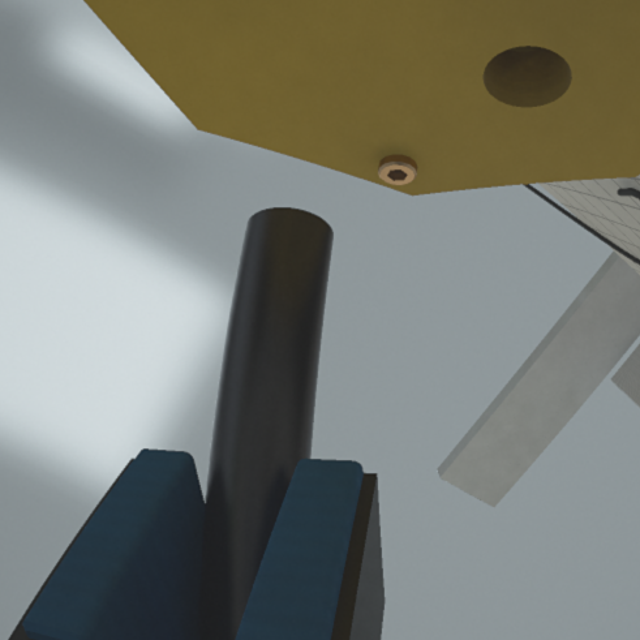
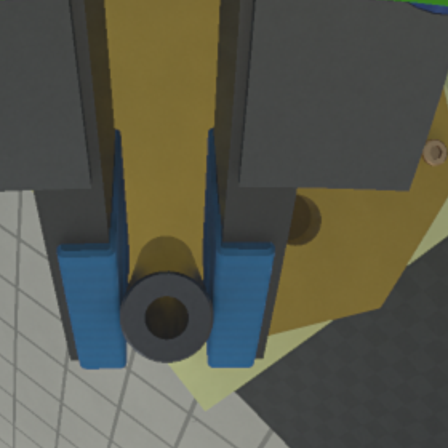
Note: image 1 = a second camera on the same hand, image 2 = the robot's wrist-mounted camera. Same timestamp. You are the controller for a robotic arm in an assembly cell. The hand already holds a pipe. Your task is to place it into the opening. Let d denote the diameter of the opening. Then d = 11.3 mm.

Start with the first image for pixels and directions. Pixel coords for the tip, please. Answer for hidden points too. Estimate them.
(290, 232)
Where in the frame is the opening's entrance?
(527, 78)
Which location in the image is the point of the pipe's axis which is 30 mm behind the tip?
(258, 483)
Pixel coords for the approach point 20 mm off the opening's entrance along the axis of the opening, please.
(535, 205)
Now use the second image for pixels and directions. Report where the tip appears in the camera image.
(165, 264)
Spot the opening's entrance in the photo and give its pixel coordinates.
(296, 220)
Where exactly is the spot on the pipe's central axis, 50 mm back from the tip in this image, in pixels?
(166, 310)
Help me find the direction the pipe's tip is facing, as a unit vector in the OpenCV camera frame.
[0.03, -0.25, 0.97]
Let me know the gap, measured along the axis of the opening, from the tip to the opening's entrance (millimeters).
19.9 mm
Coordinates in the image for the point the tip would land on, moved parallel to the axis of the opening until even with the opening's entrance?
(165, 251)
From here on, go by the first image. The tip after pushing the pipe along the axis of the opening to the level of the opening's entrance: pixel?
(313, 110)
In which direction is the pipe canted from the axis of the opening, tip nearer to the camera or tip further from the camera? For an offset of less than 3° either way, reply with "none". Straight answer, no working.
none
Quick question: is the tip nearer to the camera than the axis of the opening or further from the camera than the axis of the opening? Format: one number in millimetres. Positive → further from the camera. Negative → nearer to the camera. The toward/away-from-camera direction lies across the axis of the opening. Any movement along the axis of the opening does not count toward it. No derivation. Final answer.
+9.3
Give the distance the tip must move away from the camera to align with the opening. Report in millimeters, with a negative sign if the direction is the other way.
-9.3
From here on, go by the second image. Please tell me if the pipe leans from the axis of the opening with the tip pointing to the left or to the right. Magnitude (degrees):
0°
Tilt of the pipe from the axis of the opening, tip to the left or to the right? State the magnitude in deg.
0°
